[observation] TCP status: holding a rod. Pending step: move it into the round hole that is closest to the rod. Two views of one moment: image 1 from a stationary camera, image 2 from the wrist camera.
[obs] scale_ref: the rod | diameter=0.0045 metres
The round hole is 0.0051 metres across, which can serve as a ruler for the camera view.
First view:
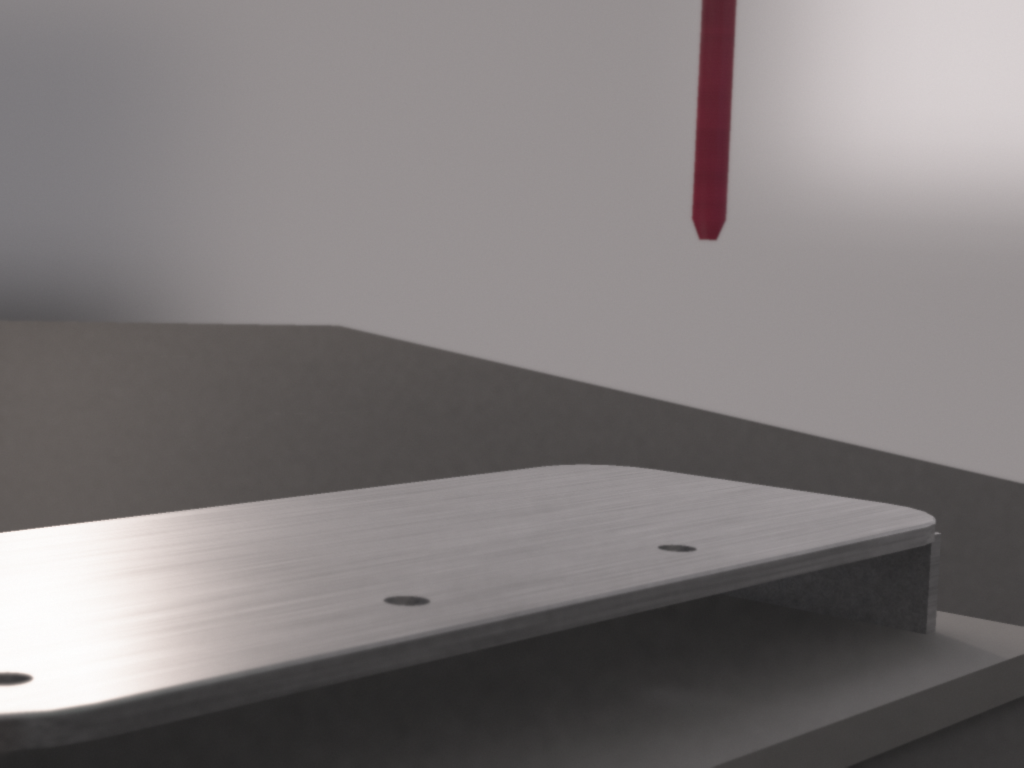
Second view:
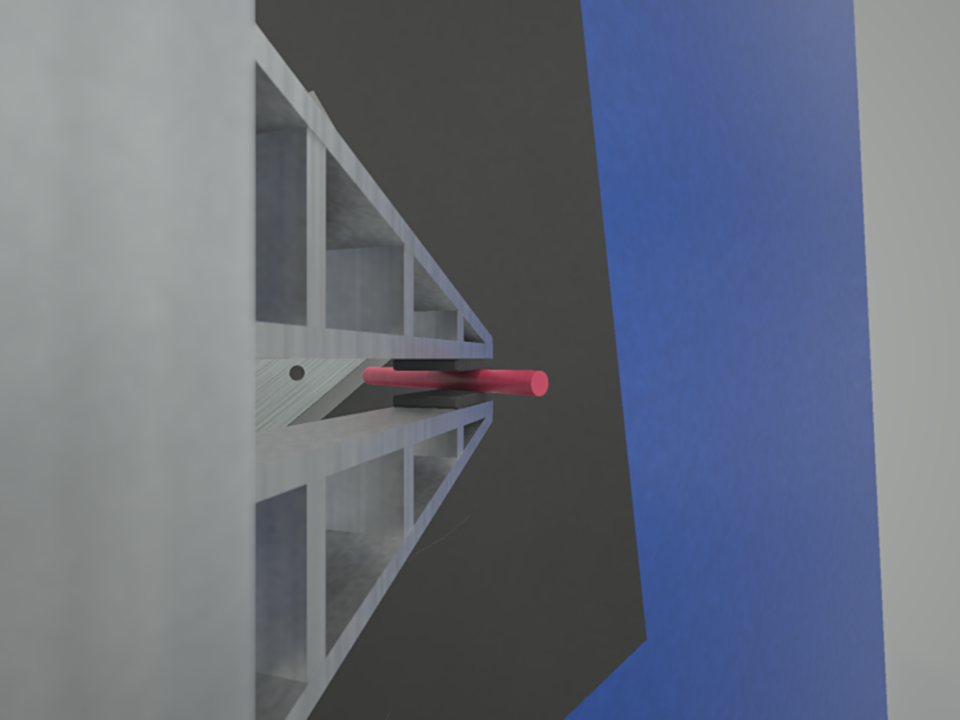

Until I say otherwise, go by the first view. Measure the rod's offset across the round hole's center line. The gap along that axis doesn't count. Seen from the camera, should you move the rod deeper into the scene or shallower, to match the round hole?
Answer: Shallower

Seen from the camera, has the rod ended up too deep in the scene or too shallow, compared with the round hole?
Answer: Too deep

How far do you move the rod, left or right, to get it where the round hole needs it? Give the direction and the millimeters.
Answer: 2.1 mm left
